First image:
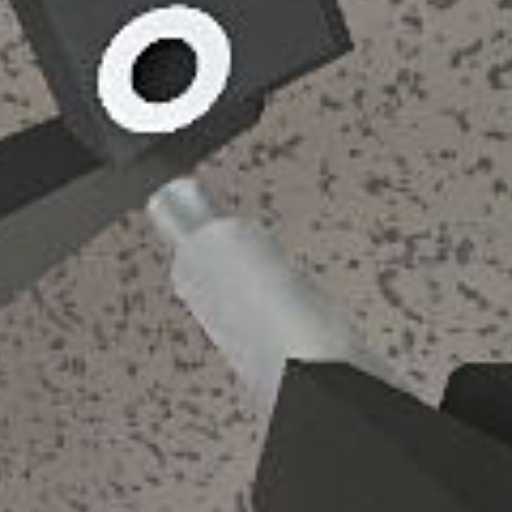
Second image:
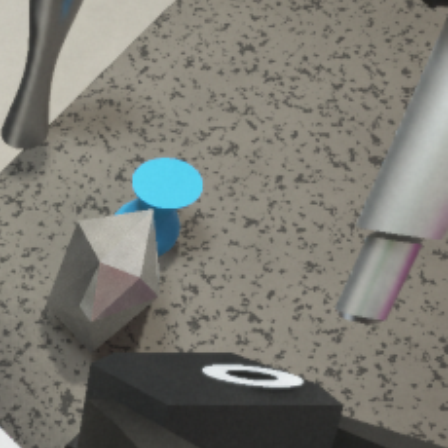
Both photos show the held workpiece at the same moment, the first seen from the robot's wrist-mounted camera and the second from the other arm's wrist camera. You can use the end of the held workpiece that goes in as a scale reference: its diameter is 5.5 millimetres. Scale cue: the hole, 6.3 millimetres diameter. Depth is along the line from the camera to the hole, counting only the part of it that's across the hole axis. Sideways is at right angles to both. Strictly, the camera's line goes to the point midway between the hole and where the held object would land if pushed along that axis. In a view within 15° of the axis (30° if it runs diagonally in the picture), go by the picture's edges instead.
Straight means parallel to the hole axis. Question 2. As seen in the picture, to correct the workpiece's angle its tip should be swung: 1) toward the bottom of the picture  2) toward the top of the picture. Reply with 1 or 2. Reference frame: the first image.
1

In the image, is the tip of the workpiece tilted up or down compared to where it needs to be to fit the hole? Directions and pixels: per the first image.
up

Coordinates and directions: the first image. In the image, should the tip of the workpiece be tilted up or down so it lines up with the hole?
down

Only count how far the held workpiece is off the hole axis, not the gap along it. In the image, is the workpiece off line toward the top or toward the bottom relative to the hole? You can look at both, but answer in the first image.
Toward the bottom
